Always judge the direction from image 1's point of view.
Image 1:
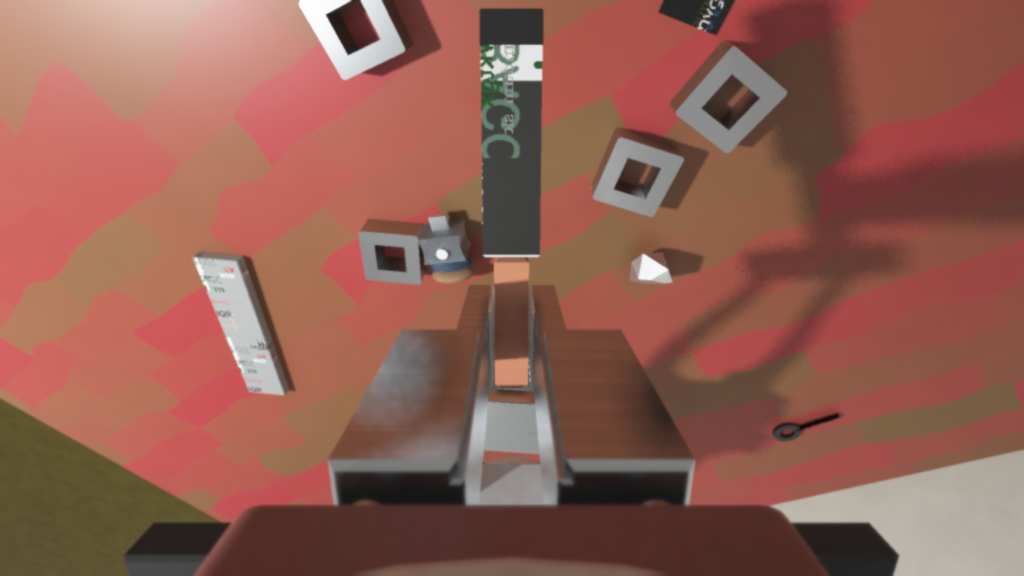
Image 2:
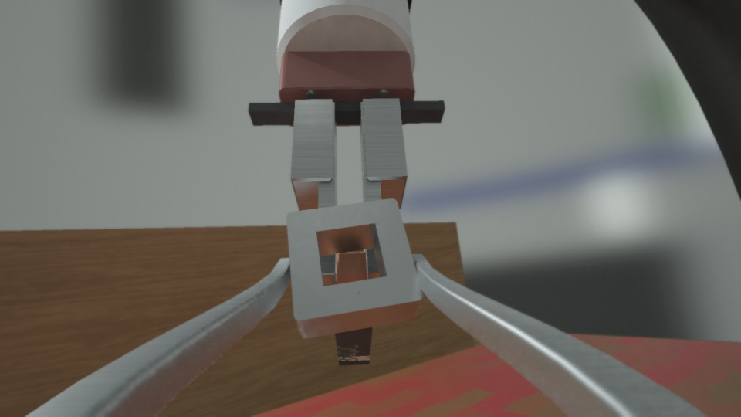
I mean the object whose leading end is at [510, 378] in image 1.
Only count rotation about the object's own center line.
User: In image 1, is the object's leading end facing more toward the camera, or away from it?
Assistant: Toward
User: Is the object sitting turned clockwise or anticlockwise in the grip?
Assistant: Clockwise
